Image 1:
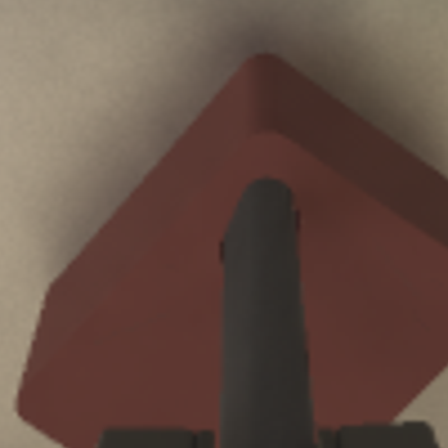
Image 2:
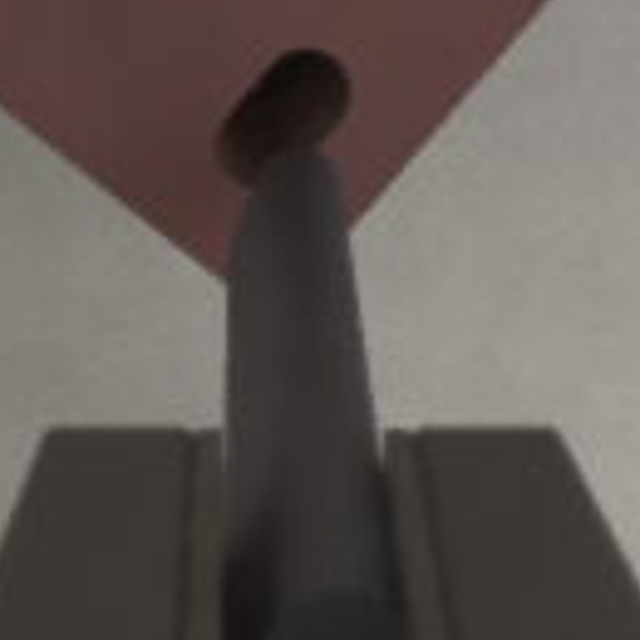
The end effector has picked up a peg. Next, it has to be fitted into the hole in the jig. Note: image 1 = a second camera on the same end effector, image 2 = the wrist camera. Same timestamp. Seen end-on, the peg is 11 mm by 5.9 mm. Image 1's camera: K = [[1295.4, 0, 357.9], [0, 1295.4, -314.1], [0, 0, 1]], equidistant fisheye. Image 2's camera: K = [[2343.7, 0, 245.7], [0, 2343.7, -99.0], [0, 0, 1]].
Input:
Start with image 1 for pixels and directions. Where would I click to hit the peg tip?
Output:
[258, 219]
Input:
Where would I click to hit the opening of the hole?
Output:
[259, 236]
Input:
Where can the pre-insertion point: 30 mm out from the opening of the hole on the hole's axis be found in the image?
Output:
[264, 371]
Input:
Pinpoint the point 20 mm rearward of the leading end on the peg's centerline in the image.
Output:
[261, 307]
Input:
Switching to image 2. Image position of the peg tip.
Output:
[284, 221]
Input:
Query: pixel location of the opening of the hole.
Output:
[282, 120]
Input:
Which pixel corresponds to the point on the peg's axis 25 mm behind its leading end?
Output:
[291, 347]
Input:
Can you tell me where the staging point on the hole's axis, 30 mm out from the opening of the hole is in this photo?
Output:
[290, 248]
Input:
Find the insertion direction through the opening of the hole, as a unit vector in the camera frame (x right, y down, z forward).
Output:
[0.00, -0.16, 0.99]
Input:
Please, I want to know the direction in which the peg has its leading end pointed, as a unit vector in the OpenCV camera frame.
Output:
[0.00, -0.16, 0.99]
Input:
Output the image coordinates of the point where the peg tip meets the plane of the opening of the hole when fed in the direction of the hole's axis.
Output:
[283, 194]
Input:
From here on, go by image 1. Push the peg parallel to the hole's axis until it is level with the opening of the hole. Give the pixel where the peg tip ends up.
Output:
[258, 195]
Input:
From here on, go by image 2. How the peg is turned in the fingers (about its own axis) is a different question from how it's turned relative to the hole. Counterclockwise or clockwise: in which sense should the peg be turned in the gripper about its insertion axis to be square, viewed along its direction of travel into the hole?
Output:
Counterclockwise
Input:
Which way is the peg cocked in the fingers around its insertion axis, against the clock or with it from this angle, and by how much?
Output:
With the clock, 23°
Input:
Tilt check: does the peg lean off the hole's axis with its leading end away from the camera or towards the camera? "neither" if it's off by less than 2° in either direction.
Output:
neither
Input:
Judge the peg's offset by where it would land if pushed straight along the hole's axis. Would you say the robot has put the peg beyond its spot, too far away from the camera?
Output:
Yes
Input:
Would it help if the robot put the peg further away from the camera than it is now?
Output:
No
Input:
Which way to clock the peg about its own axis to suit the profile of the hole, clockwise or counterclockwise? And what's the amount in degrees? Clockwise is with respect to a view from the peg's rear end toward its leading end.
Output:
16° clockwise
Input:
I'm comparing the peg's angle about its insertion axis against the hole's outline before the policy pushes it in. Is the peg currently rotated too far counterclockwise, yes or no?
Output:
Yes.
